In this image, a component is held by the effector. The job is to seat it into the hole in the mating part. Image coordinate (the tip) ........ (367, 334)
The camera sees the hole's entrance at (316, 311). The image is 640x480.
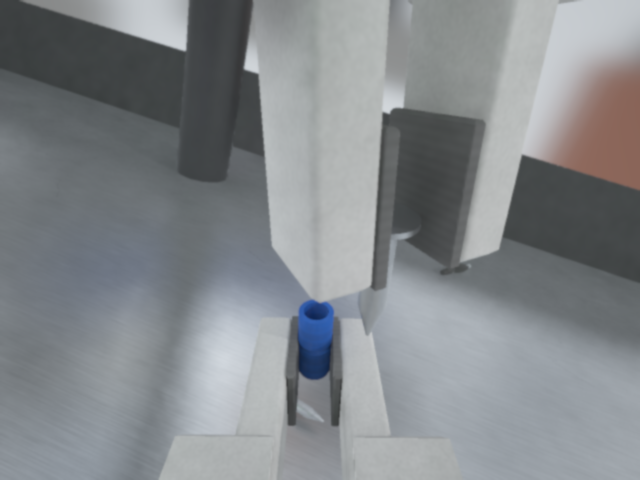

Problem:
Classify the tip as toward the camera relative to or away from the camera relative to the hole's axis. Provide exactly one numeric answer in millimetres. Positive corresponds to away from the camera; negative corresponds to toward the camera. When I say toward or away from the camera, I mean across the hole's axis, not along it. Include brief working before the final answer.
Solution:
Tip at (367, 334), hole at (316, 311)
Gap along the axis ≈ 11.1 mm
Pushed straight in, it lands at (362, 369)
Its miss has a component of 53.1 px toward the camera
Scale that way ≈ 3.11 px/mm
Offset = 53.1 / 3.11 = 17.1 mm
So: -17.1
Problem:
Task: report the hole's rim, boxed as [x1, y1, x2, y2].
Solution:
[303, 302, 328, 320]
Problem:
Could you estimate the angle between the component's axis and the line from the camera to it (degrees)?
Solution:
45 deg
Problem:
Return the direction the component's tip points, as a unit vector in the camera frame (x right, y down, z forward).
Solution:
[-0.03, 0.86, 0.51]
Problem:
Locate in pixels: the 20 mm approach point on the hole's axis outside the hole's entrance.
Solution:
(318, 248)
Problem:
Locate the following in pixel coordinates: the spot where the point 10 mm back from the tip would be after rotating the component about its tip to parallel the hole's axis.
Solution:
(373, 297)
